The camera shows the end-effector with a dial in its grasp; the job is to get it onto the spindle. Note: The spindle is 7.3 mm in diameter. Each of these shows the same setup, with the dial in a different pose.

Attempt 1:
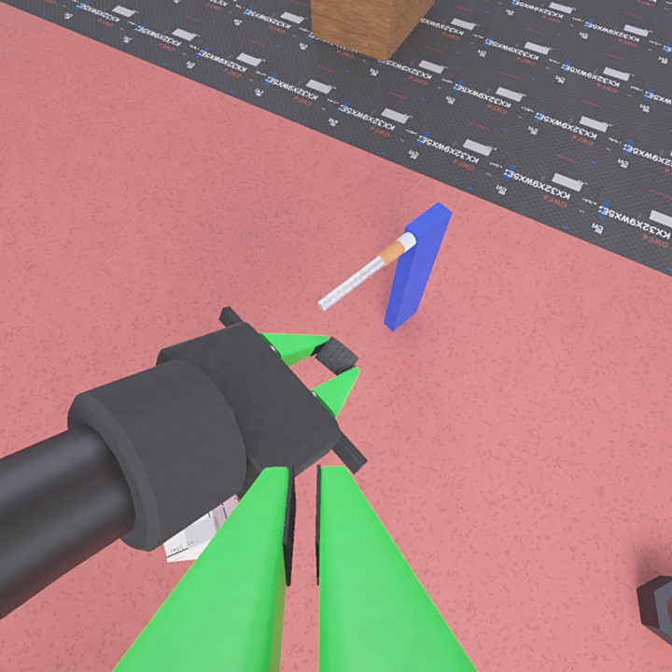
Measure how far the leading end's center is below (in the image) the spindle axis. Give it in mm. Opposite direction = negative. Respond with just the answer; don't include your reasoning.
28.9
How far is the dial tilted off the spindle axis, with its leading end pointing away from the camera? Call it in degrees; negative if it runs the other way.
-12

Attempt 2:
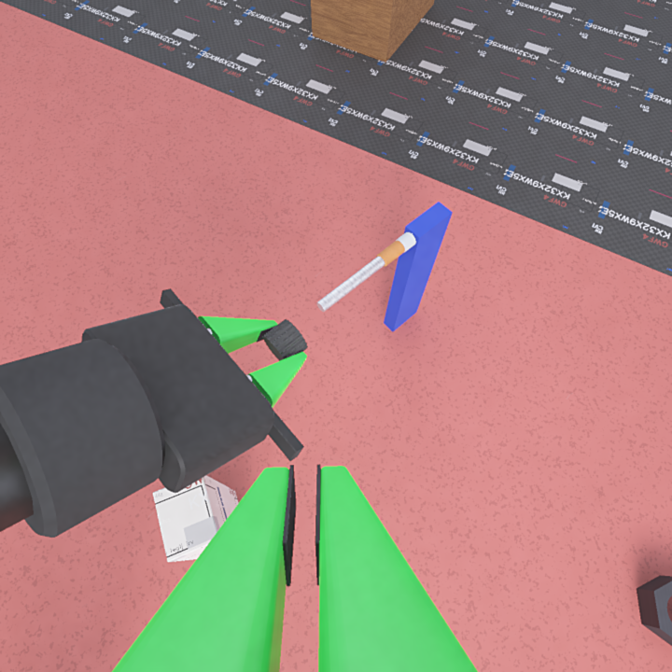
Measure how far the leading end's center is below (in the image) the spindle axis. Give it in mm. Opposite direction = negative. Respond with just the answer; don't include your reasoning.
3.7
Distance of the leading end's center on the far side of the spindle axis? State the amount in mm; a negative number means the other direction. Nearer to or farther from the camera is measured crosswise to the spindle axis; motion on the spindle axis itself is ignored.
-0.8
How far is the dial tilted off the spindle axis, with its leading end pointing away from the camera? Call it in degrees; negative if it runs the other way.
0

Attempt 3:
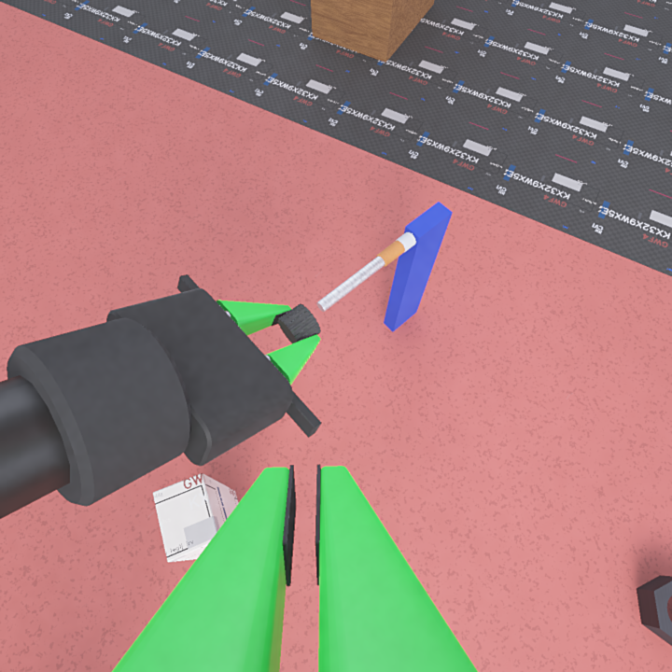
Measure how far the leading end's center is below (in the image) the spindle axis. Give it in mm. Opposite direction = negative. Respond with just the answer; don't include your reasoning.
1.4
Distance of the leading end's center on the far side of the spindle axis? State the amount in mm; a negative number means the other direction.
2.9
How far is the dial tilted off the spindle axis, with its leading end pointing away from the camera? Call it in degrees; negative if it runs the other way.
0

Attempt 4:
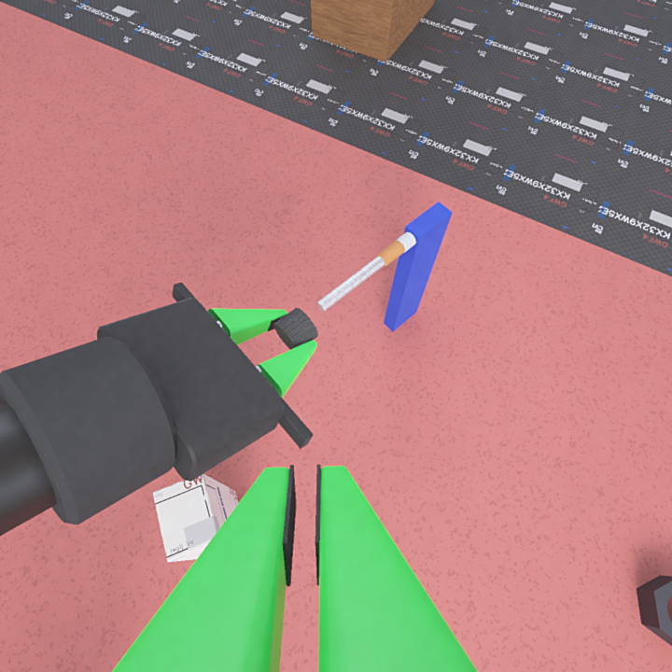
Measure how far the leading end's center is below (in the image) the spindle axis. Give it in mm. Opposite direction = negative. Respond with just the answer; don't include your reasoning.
2.1
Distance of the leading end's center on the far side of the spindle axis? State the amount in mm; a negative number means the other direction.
-0.5
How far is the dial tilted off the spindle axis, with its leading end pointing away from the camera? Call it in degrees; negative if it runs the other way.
1

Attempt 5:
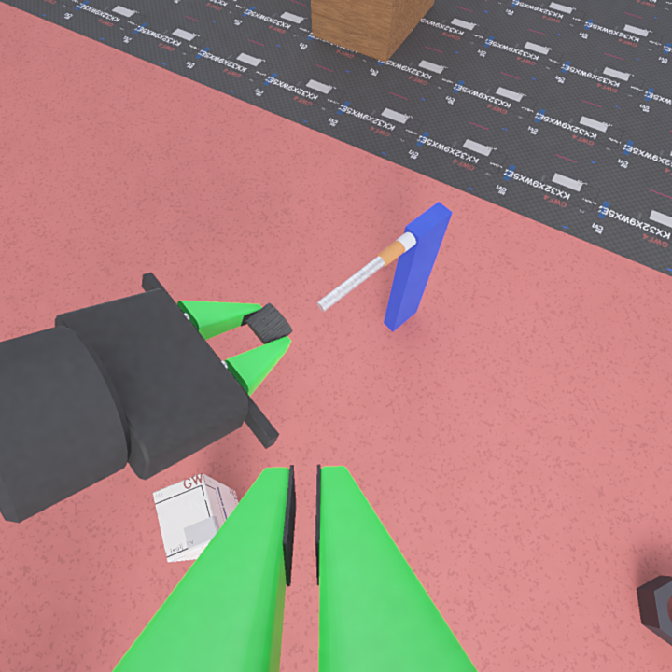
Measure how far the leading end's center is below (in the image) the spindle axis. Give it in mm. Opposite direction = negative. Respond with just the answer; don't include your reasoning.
-9.6
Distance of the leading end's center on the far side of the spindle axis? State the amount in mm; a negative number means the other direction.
-6.0
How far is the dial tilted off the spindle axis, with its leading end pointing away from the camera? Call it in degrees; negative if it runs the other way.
-4

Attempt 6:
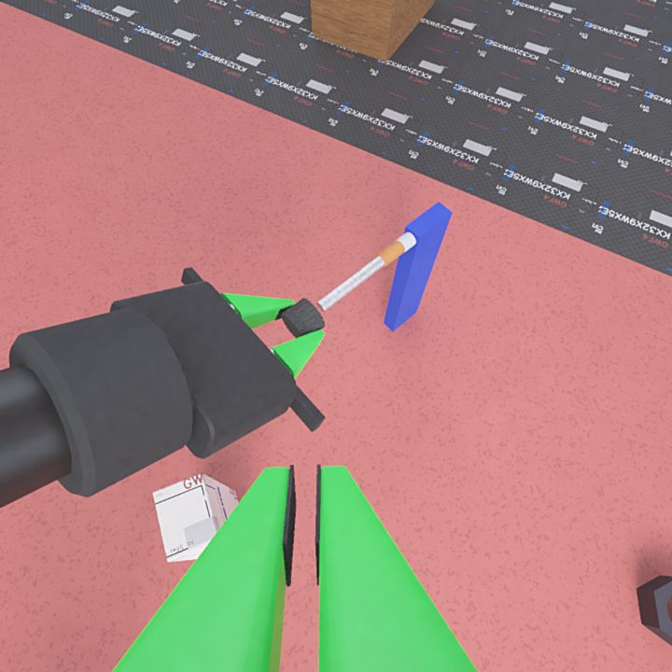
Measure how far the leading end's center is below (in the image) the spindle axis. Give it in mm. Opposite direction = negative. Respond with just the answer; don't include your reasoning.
0.0
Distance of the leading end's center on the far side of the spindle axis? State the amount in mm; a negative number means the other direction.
0.0
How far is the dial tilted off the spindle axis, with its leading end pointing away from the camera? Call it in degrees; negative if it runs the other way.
0

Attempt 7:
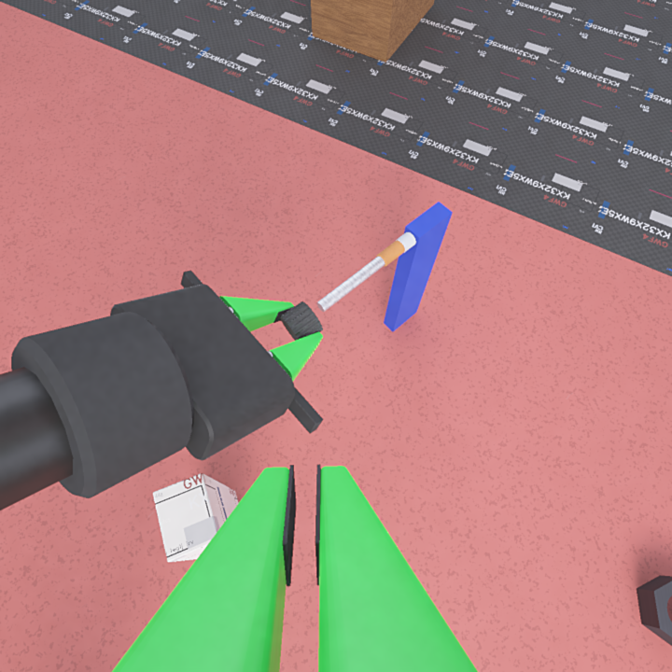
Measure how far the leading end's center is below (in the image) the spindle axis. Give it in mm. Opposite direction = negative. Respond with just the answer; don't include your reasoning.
1.1
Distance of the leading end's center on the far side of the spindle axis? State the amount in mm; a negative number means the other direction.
2.3
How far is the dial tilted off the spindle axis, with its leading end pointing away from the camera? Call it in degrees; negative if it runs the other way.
-5

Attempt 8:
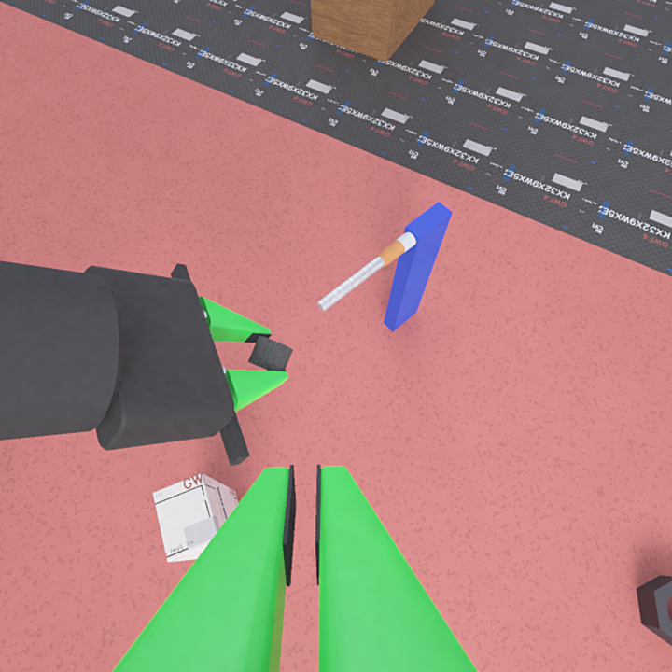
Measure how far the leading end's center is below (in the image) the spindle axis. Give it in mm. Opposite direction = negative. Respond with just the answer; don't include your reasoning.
0.7
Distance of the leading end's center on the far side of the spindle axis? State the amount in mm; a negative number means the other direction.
1.7
